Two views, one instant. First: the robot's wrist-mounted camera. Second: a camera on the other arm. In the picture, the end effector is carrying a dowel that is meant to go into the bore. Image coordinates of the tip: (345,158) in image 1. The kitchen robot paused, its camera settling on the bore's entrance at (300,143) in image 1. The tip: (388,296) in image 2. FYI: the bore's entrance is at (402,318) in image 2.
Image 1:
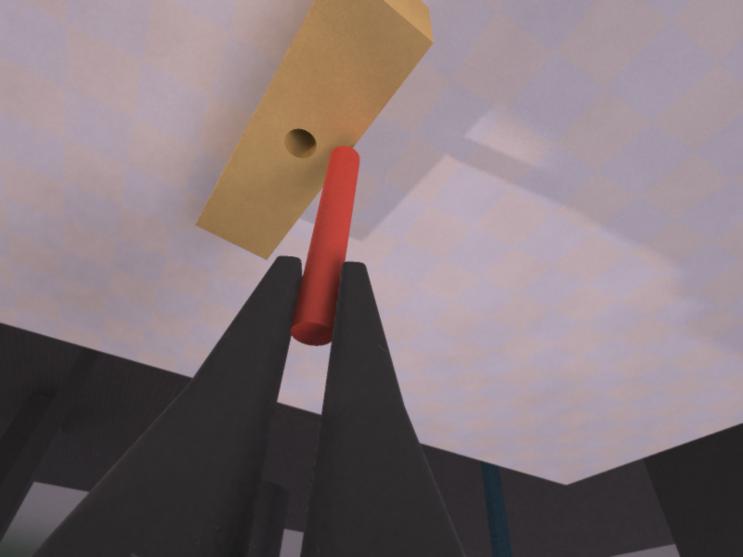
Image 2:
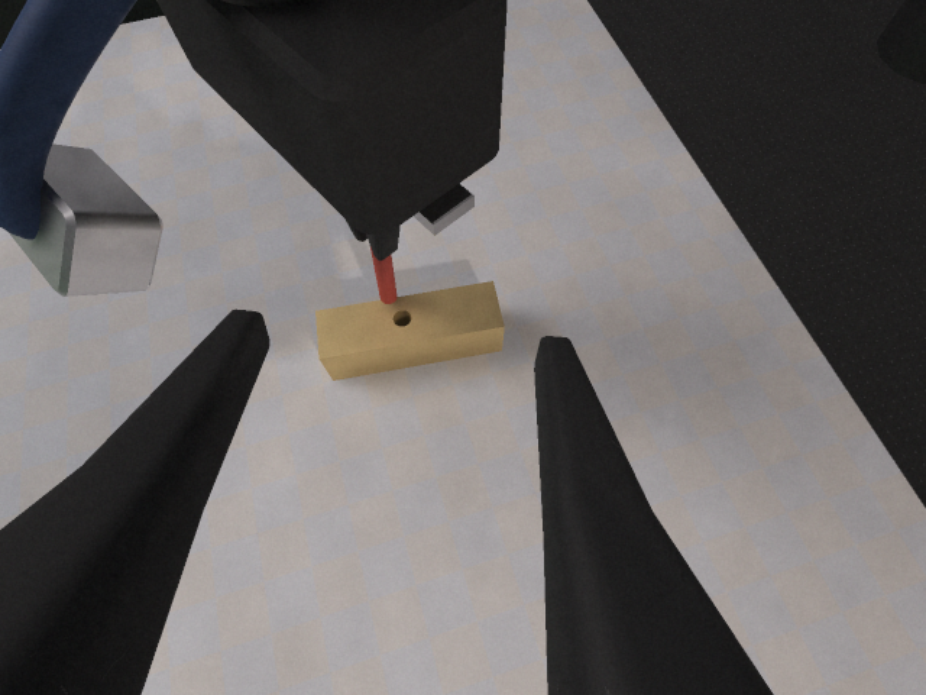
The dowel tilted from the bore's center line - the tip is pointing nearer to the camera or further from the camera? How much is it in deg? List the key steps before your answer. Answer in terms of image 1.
If it were straight, the dowel would be seen about 32° from end-on
It's seen about 35° from end-on
Its back end leans 35 - 32 = 3° further from the camera, so its tip points nearer to the camera
Final answer: 3° nearer
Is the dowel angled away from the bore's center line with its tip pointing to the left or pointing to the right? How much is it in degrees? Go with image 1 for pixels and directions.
0°
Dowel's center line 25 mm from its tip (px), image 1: (334,214)
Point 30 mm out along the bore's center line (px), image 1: (281,204)
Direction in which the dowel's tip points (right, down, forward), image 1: [0.07, -0.76, 0.64]
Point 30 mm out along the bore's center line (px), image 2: (394,288)
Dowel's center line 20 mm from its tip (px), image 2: (384,275)
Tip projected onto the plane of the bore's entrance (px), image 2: (389,299)
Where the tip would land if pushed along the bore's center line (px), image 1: (345,154)
